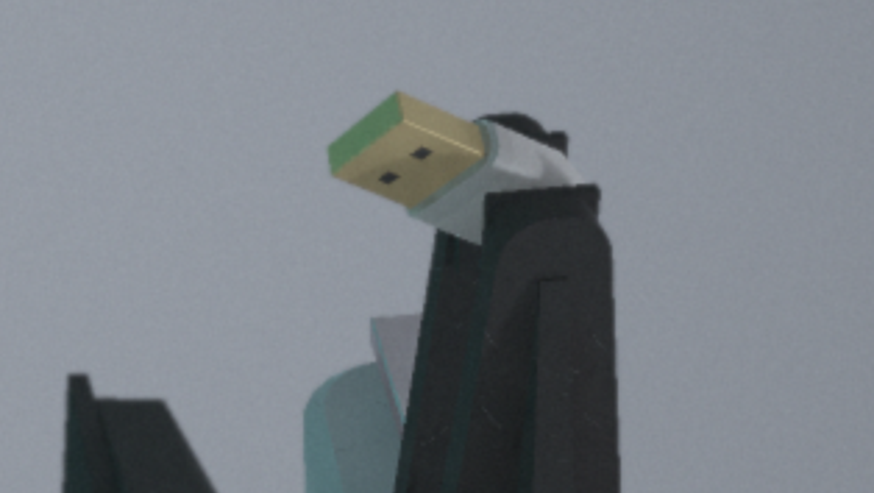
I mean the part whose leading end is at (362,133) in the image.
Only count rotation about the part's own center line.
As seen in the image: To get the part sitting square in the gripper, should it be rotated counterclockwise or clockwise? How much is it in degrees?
counterclockwise, 17°
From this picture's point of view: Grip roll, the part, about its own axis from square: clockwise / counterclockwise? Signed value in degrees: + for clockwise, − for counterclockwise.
17
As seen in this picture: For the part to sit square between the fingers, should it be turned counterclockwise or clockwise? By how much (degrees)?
counterclockwise, 17°
